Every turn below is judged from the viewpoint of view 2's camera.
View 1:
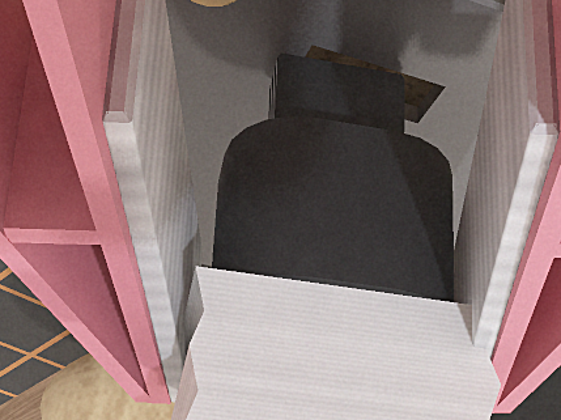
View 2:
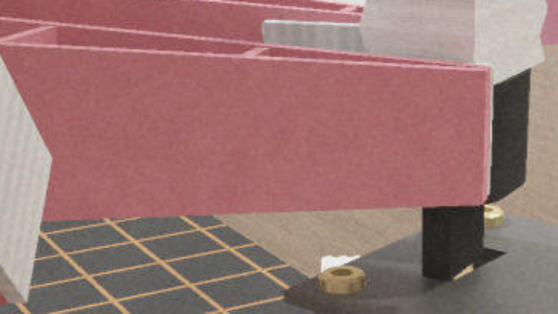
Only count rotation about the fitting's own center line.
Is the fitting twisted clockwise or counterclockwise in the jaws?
Clockwise

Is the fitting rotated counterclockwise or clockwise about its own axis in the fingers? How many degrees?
Clockwise, 12 degrees
